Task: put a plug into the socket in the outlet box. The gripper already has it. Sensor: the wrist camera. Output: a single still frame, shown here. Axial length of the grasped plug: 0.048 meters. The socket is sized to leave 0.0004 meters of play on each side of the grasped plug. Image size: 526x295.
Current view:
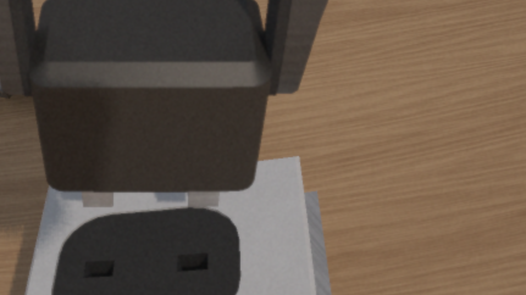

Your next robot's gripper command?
Tilt the plug's tail end 10.0 degrees to the left and 8.2 degrees further from the camera, pivoting on its tip. Roll it 3.1 degrees clockwise, as seen from its tail end. Move the plug 5.7 mm to the left and 0.9 mm nearer to the camera. Then slide it straight in.
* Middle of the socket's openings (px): (145, 265)
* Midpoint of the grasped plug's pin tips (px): (150, 201)
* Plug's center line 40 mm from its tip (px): (150, 60)
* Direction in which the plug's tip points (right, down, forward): [0.00, 0.78, 0.63]
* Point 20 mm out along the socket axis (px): (125, 210)
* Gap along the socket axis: 19.4 mm
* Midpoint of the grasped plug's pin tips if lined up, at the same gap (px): (125, 212)
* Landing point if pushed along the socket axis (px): (167, 255)
